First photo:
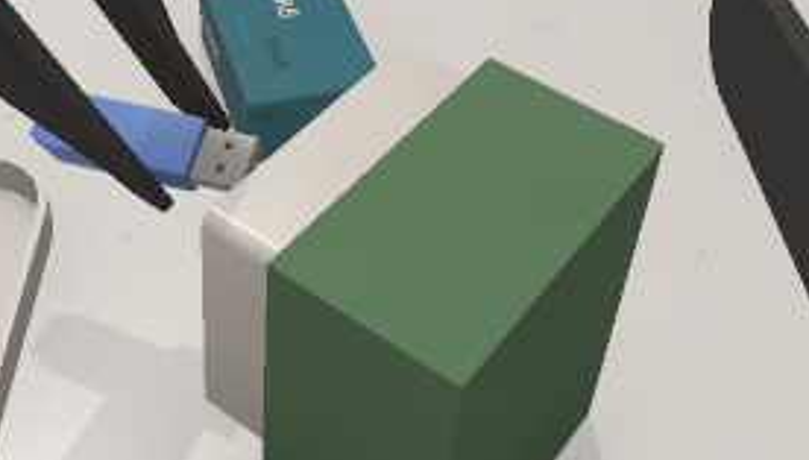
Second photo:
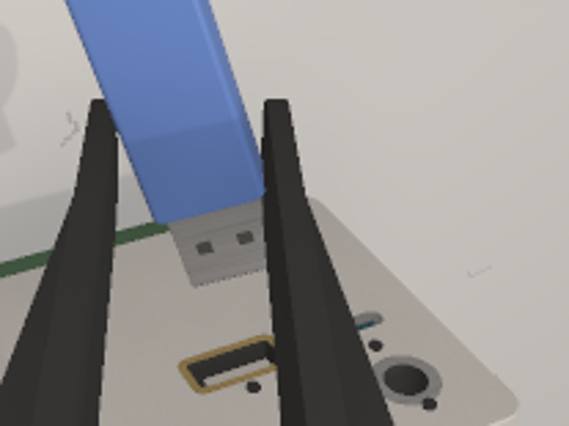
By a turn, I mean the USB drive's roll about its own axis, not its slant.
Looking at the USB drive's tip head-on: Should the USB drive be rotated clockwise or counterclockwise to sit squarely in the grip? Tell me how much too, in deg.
Counterclockwise, 0.2 degrees
